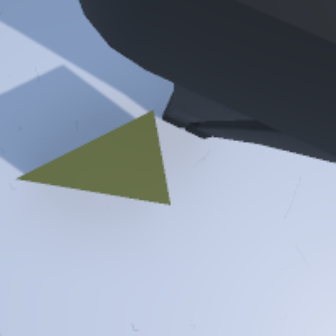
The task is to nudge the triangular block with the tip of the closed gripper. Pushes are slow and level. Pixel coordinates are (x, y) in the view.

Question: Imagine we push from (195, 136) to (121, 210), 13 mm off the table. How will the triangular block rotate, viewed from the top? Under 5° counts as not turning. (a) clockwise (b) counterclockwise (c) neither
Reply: a
